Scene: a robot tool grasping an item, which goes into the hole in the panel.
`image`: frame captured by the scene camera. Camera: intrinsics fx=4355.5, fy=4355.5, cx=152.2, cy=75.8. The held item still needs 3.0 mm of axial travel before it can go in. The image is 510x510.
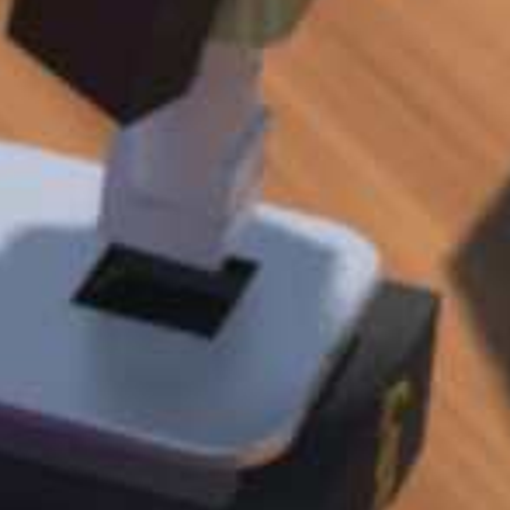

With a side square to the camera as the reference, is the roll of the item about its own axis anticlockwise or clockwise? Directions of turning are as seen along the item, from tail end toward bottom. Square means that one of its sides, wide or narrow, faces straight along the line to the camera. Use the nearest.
clockwise

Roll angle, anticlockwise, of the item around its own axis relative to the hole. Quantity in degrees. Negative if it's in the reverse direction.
1

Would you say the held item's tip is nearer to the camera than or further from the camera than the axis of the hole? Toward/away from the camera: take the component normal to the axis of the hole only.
further

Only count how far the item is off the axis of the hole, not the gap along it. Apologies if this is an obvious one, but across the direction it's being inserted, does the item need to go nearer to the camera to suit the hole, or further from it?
nearer

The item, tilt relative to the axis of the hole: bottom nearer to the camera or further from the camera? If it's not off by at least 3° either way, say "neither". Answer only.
neither

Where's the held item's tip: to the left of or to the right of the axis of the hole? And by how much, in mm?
0.5 mm right
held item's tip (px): (177, 223)
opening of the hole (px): (166, 282)
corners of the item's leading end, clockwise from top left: (139, 176), (253, 209), (216, 271), (99, 237)
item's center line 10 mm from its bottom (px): (193, 113)
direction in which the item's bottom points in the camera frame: [-0.12, 0.84, 0.54]
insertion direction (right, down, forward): [-0.06, 0.86, 0.51]
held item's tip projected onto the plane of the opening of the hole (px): (174, 256)
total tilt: 3°
